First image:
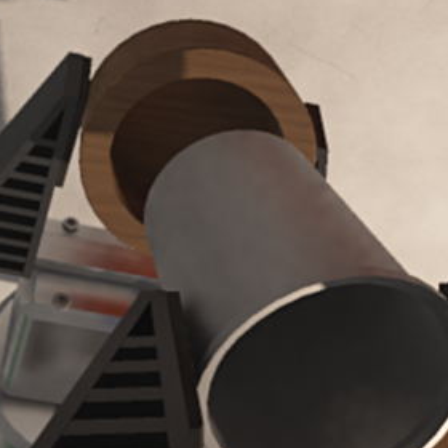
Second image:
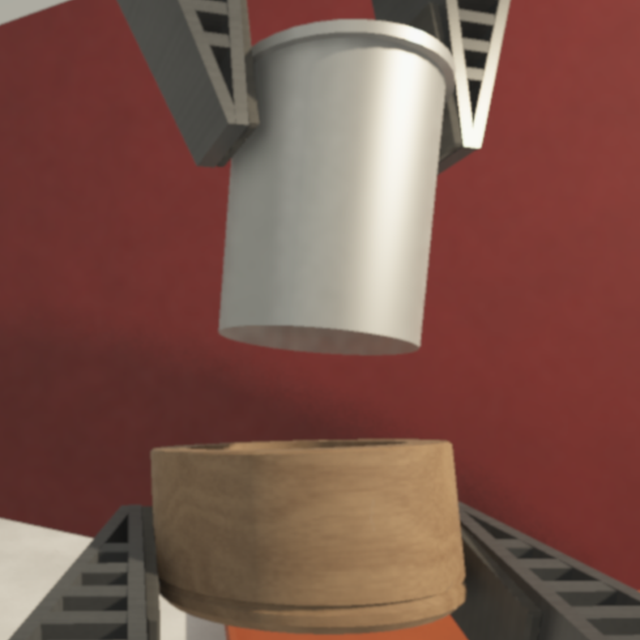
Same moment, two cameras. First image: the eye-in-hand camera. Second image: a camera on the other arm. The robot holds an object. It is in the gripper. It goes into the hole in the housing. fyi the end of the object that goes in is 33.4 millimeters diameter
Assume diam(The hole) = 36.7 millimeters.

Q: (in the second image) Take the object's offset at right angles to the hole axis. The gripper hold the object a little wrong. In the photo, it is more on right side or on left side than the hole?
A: Right side
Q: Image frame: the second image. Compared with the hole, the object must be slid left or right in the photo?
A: Left
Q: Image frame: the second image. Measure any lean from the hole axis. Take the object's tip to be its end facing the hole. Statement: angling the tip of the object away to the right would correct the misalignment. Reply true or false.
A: true
